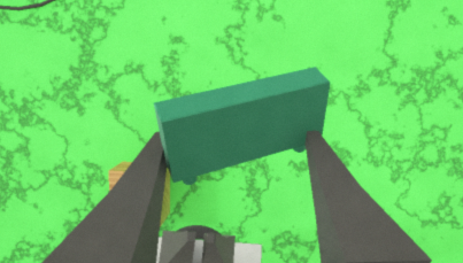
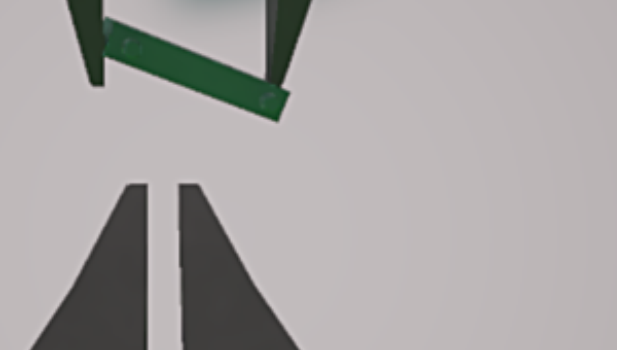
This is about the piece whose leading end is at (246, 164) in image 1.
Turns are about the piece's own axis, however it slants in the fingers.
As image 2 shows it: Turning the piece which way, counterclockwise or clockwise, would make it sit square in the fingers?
counterclockwise
